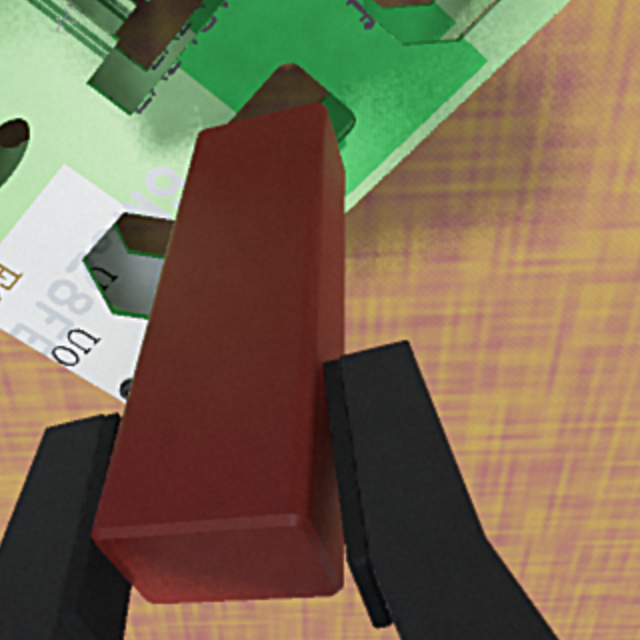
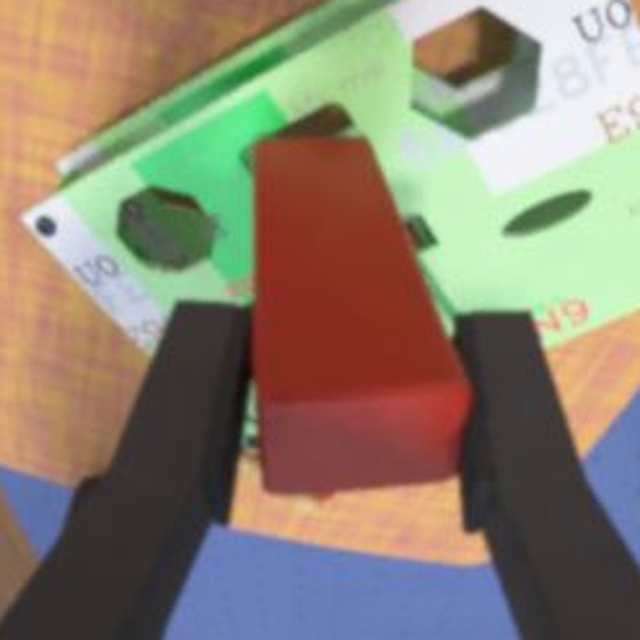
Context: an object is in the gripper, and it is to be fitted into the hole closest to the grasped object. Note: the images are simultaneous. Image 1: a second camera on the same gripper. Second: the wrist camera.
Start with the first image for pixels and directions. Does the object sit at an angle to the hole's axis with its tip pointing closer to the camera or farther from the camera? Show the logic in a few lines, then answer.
If it were straight, the object would be seen about 25° from end-on
It's seen about 35° from end-on
Its rear end leans 35 - 25 = 10° farther from the camera, so its tip points closer to the camera
Answer: Closer
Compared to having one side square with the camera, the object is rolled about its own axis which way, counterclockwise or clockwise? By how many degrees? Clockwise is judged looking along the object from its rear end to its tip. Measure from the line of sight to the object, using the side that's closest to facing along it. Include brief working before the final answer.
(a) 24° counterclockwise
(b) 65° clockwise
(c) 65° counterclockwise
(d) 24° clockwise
Across its tip, its midline runs from (214,164) to (332,138)
Square to the camera, that would run from (210,144) to (333,159)
So it's rolled about 24° counterclockwise
Answer: a
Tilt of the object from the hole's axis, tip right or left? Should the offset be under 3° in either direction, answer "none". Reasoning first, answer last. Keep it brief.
Tip at (271,152)
50 mm back along its center line: (245,351)
If it were straight, that would be at (279,306)
The difference has a component of 37.9 px left
At about 7.18 px/mm, that's 37.9 / 7.18 = 5.3 mm
Its rear end leans asin(5.3 / 50) = 6° that way, so its tip points right
Answer: Right
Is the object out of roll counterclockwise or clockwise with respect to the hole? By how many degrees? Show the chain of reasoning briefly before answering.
Across its tip, its midline runs from (214,164) to (332,138)
Matched to the hole, that would run from (233,187) to (314,113)
So it's rolled about 31° clockwise
Answer: Clockwise, 31°
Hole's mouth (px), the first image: (278,138)
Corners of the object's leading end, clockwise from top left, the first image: (199,131), (321,102), (342,171), (227,196)
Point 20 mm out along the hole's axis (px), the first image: (281,184)
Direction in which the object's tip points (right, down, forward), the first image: [0.11, -0.66, 0.75]
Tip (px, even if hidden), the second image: (312,174)
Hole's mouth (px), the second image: (308,159)
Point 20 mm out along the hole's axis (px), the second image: (300,209)
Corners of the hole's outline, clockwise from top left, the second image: (233,152), (338,97), (382,166), (280,215)
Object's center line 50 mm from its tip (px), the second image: (336,303)
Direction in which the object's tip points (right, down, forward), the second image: [-0.13, -0.40, 0.91]
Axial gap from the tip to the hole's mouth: 5.9 mm
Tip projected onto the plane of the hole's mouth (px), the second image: (314,160)
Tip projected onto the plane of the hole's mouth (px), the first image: (271,139)
